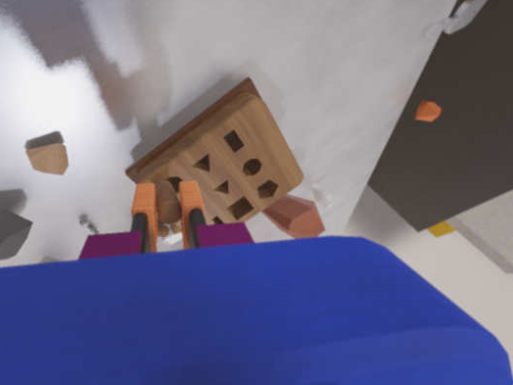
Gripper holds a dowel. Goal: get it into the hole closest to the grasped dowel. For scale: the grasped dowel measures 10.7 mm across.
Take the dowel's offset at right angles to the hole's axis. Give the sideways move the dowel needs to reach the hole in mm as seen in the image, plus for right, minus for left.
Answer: +6.2 mm

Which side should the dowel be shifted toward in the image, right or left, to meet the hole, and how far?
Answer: Right, 6.2 mm

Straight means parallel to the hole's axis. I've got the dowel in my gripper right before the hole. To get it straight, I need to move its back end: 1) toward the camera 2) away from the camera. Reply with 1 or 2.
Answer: 2
